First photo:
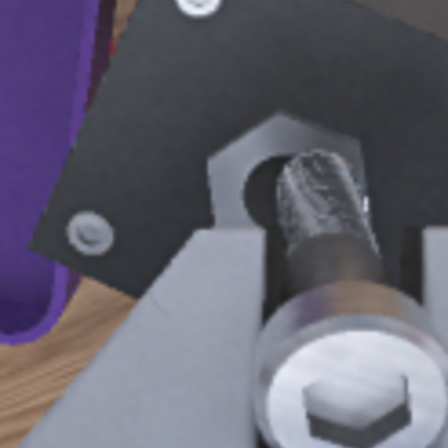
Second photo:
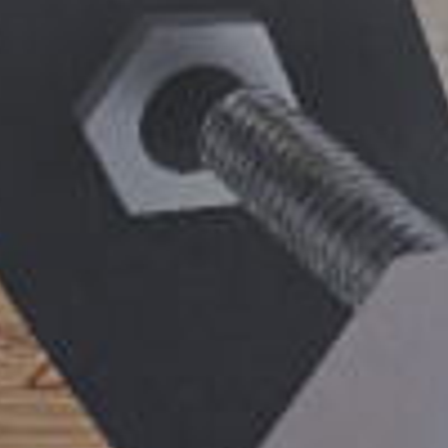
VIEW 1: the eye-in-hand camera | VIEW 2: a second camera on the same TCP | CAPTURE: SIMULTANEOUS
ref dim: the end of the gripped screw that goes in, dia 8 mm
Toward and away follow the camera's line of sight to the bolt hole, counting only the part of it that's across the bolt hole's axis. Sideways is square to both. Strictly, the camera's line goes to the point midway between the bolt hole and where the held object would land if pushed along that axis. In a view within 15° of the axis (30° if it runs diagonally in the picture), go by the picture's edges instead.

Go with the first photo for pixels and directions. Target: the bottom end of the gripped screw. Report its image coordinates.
(317, 186)
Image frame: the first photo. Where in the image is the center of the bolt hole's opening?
(288, 196)
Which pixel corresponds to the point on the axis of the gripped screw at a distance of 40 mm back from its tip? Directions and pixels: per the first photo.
(348, 359)
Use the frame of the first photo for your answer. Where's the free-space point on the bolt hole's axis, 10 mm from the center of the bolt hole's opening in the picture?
(283, 228)
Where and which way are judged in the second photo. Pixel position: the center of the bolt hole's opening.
(196, 120)
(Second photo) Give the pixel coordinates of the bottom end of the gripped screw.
(243, 130)
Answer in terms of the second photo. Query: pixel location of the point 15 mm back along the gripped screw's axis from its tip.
(360, 236)
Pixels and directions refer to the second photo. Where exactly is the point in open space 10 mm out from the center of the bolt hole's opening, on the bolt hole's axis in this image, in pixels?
(262, 184)
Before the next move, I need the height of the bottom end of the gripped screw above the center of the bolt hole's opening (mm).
1.4 mm
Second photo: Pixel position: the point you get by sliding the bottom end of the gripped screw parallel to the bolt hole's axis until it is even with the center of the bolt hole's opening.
(234, 122)
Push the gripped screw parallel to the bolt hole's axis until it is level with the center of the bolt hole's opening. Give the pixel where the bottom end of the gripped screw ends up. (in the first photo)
(317, 182)
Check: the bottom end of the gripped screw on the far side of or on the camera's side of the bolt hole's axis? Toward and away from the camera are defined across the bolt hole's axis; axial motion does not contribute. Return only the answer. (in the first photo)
Camera's side
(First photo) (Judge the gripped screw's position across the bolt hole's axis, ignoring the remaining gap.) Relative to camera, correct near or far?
Far
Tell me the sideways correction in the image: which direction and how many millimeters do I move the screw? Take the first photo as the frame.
Left, 2.7 mm
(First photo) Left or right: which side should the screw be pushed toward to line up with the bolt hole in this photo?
left
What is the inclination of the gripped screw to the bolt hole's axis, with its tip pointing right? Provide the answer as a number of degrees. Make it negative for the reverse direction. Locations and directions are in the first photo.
-4
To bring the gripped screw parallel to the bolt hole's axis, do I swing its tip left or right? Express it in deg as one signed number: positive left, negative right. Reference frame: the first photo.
-4
